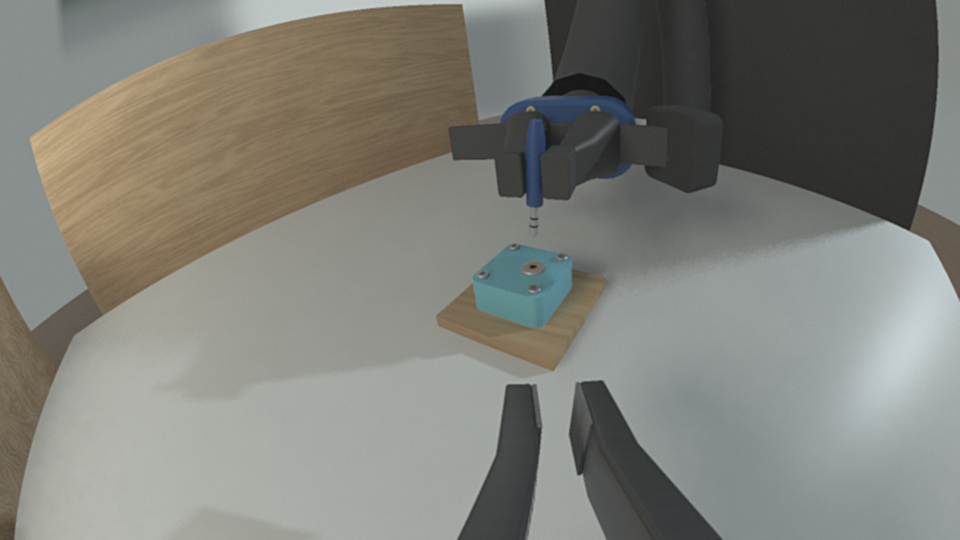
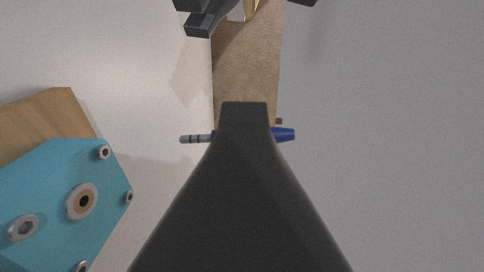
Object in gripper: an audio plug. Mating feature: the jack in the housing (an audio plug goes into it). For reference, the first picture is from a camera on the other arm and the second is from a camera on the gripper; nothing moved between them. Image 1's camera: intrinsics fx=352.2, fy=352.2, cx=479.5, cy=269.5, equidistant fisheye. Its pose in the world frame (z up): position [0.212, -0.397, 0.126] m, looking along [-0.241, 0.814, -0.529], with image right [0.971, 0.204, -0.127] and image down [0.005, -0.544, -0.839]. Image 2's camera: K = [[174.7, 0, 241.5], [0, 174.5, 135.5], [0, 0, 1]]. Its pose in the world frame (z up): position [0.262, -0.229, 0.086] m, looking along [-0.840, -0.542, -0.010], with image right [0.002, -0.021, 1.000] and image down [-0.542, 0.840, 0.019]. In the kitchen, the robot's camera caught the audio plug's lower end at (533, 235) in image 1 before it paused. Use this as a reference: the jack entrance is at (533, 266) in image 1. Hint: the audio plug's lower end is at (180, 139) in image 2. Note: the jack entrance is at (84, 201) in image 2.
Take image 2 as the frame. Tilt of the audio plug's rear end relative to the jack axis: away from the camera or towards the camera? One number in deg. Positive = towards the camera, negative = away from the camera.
+4.2

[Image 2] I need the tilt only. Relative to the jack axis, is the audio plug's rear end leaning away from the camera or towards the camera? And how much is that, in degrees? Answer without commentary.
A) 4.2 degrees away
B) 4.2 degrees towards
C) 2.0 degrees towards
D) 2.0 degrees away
B

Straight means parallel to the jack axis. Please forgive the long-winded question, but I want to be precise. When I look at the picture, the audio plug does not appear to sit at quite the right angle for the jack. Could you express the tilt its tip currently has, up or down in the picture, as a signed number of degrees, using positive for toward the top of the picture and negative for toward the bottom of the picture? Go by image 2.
-3.0°

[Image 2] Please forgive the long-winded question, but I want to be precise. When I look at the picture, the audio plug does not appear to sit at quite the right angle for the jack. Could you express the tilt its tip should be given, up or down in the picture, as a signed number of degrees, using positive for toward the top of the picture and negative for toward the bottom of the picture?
+3.0°

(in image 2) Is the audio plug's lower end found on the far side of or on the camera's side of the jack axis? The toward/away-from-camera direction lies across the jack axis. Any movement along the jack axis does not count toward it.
Far side

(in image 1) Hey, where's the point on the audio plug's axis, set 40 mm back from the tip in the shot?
(535, 140)

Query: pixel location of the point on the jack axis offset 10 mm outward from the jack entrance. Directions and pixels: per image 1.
(532, 250)

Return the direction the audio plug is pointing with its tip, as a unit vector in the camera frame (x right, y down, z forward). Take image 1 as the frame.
[0.05, 0.82, 0.57]

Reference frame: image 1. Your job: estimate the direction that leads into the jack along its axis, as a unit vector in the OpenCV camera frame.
[0.13, 0.84, 0.53]

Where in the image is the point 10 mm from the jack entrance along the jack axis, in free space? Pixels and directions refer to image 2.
(111, 201)

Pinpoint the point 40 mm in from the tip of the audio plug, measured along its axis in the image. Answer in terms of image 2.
(275, 135)

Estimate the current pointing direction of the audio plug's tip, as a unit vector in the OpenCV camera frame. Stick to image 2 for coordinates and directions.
[-1.00, 0.05, 0.07]

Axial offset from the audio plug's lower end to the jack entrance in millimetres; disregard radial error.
31.5 mm

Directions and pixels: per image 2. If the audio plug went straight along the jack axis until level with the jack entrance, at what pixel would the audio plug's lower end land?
(107, 138)

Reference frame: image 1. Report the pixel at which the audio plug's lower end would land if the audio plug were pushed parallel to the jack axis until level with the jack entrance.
(536, 296)
